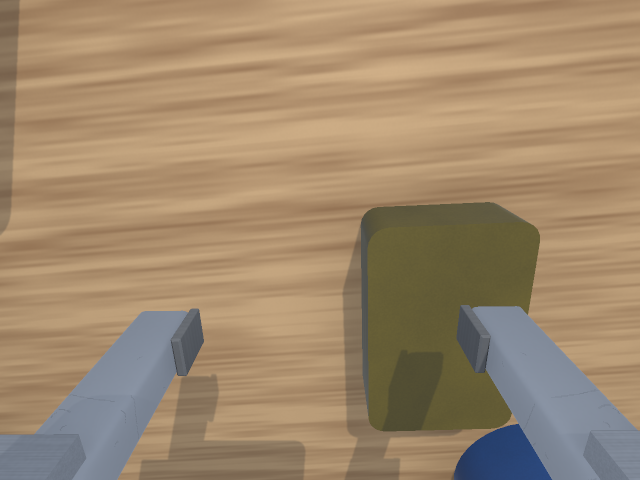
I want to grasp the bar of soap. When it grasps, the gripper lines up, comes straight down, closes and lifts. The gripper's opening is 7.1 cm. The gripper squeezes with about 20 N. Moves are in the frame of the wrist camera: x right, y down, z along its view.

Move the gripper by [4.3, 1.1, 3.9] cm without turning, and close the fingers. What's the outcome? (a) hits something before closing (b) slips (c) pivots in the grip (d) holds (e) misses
d

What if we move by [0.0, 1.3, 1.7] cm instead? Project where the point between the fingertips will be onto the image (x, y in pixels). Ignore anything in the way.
[327, 353]
